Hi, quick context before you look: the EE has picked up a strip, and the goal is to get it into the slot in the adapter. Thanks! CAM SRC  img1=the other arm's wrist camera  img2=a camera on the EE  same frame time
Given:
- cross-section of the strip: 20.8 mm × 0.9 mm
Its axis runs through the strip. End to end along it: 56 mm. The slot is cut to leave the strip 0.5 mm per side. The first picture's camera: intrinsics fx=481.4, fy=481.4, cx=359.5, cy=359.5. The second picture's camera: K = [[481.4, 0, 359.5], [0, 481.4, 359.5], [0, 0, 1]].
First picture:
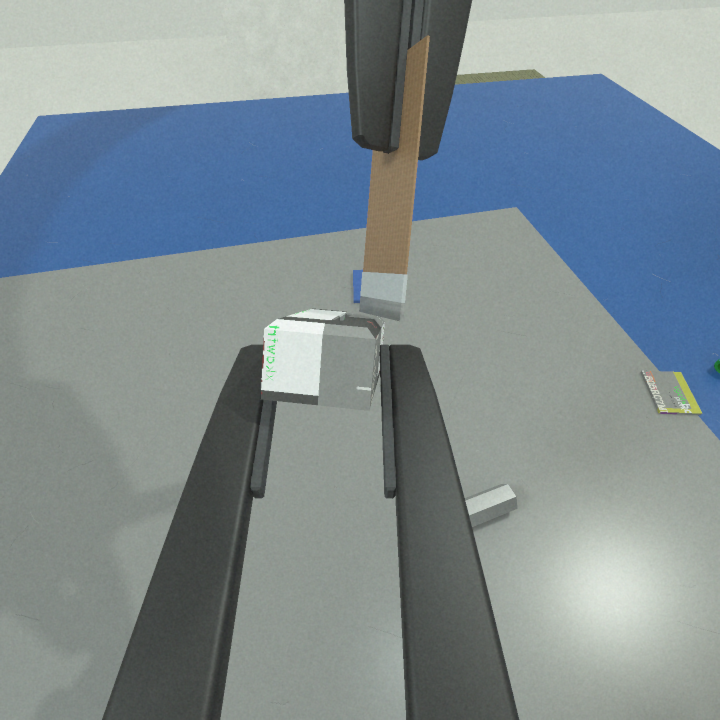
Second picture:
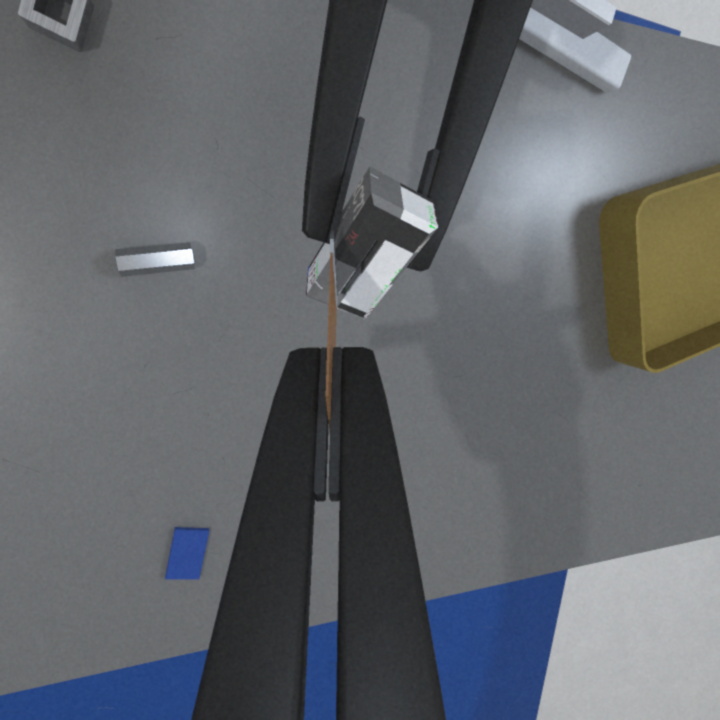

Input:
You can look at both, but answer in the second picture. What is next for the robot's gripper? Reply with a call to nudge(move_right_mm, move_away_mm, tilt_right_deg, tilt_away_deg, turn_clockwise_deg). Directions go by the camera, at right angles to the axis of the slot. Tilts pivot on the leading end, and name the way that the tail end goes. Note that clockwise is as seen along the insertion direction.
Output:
nudge(7.5, 3.7, 0, 0, 30)
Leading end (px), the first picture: (379, 316)
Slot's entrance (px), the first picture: (343, 316)
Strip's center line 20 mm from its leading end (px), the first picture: (387, 228)
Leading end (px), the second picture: (334, 261)
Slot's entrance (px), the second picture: (359, 269)
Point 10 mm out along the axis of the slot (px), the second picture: (360, 292)
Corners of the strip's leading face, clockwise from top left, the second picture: (330, 230), (333, 230), (337, 288), (334, 288)
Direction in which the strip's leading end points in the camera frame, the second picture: [-0.02, -0.75, 0.66]
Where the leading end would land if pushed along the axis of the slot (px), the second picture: (334, 259)
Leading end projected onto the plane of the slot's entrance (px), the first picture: (379, 319)
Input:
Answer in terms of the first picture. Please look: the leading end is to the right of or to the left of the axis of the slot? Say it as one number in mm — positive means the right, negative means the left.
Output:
8.4
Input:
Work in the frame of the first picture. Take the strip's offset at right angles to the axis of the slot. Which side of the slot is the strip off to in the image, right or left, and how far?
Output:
Right, 8.4 mm
